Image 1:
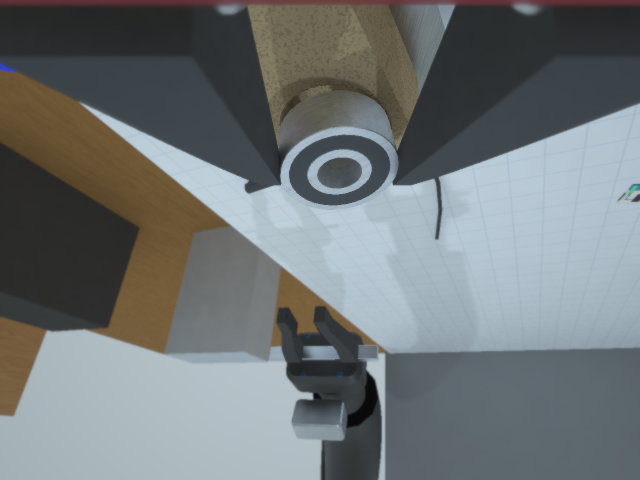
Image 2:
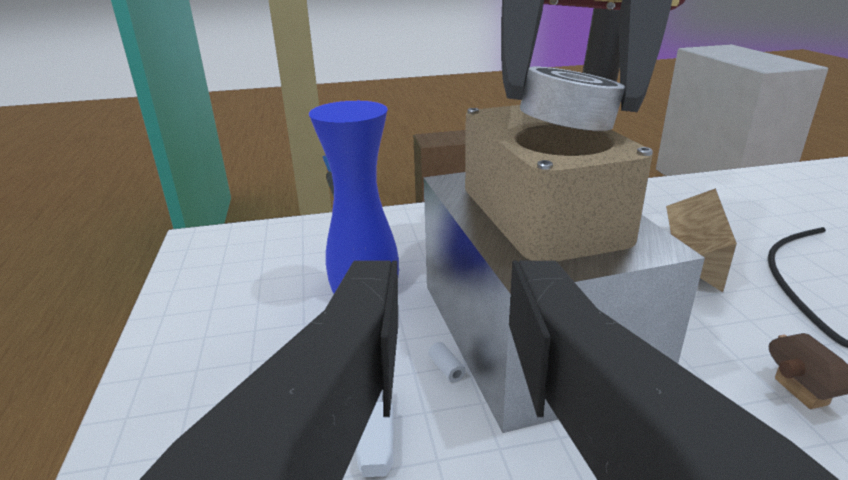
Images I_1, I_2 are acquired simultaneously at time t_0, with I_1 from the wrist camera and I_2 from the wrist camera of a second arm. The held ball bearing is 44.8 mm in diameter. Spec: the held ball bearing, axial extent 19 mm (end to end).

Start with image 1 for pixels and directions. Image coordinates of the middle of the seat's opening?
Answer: (335, 129)
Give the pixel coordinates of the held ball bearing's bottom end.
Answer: (334, 138)
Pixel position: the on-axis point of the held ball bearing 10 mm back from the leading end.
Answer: (336, 156)
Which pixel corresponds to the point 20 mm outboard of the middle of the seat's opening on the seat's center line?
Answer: (332, 167)
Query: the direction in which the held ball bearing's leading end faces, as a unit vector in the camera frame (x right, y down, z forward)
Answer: [-0.09, -0.83, 0.54]
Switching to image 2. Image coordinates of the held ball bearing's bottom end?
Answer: (565, 117)
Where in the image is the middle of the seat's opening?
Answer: (563, 138)
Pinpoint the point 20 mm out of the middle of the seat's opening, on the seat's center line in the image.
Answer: (567, 97)
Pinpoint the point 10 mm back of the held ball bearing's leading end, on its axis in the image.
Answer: (571, 96)
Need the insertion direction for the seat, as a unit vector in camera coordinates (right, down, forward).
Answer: [0.03, 0.88, 0.48]
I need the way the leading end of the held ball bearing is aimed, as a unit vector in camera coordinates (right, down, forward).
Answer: [-0.16, 0.89, 0.42]
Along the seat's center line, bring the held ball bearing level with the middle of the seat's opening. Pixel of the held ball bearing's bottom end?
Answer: (563, 135)
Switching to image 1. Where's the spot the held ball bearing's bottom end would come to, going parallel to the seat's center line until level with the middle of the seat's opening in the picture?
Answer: (335, 121)
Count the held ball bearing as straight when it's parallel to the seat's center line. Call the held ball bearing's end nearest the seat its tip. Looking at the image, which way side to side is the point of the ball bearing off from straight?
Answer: Left
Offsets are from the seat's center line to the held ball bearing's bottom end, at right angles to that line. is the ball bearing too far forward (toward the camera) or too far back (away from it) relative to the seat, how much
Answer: too far forward, 4.9 mm
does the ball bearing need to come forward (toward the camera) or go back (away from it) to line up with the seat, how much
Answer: back, 4.9 mm
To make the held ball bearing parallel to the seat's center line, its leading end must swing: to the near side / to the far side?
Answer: near side
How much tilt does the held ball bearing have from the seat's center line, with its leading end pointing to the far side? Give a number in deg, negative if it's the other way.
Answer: 6
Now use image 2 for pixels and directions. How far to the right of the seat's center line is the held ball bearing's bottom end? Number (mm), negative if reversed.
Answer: -0.2
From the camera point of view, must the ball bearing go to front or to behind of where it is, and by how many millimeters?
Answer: To front, 4.9 mm
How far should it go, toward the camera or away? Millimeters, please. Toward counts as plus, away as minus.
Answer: +4.9 mm
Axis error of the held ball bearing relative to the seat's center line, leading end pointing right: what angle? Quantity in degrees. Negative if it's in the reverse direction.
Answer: -9
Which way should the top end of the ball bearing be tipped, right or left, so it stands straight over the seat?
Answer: It should be tipped left.
